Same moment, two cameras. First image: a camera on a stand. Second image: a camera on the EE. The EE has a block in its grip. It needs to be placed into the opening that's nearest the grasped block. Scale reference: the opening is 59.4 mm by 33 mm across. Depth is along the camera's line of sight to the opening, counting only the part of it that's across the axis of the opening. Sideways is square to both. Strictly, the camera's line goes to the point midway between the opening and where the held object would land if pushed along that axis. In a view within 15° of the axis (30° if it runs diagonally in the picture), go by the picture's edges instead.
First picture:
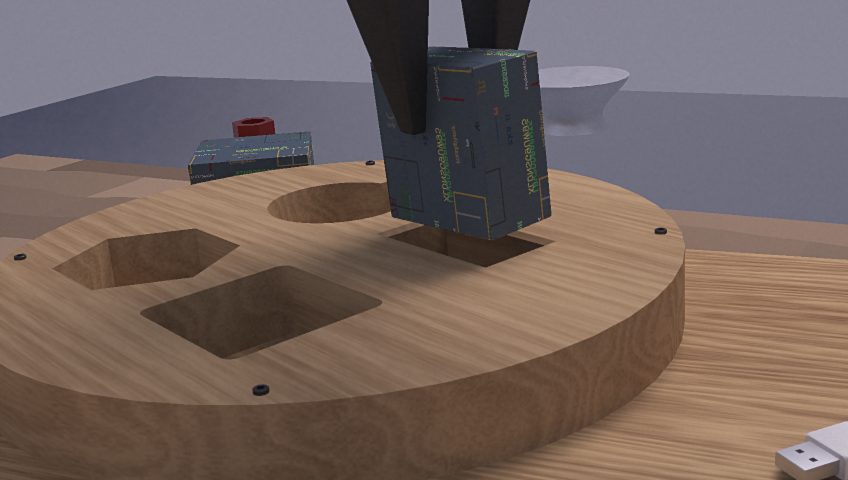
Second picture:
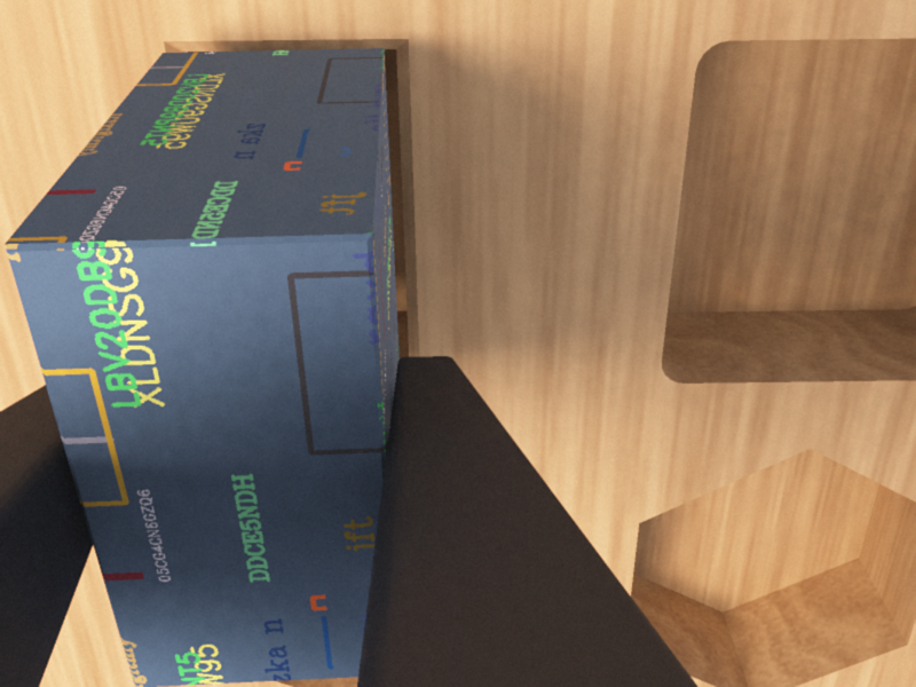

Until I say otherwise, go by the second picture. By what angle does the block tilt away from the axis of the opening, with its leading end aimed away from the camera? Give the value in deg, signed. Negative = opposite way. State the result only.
-1
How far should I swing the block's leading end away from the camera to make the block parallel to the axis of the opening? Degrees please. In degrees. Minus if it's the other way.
1
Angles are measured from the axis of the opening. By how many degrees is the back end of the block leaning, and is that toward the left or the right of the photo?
3°, toward the right.
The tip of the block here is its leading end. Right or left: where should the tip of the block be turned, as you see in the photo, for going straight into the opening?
right
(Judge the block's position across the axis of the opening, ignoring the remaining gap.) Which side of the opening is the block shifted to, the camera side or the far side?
The camera side, 3.4 mm.
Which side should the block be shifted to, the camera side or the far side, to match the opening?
The far side, 3.4 mm.
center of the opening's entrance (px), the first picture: x=463, y=237
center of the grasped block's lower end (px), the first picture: x=469, y=217
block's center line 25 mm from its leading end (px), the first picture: x=462, y=154
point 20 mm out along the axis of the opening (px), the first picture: x=460, y=188
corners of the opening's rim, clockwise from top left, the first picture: x=383, y=233, x=445, y=213, x=549, y=241, x=485, y=265
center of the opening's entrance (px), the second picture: x=305, y=233
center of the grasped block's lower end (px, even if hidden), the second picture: x=294, y=234
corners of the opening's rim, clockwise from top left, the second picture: x=178, y=54, x=395, y=52, x=409, y=381, x=230, y=384
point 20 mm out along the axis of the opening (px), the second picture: x=287, y=286
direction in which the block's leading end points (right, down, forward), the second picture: [-0.05, -0.53, 0.85]
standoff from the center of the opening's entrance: 8.9 mm
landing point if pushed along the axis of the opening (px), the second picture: x=302, y=212
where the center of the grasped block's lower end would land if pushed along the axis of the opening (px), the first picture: x=470, y=239
